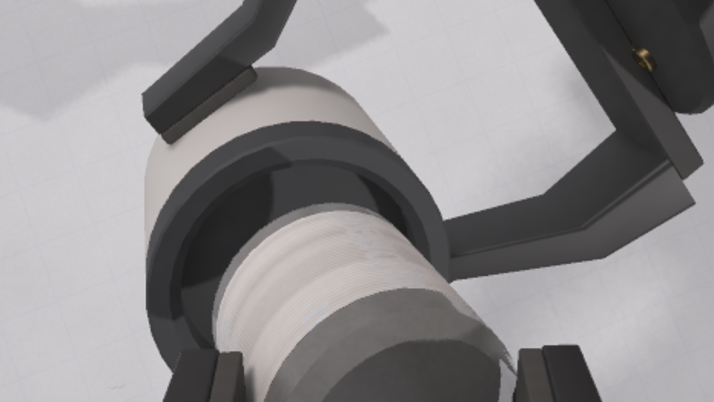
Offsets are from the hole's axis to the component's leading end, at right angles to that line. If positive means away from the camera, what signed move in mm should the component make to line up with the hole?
+5 mm
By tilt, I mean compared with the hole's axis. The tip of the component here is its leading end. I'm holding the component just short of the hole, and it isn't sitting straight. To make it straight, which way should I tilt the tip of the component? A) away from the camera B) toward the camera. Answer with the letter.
A
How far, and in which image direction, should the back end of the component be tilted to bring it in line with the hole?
7° to the left
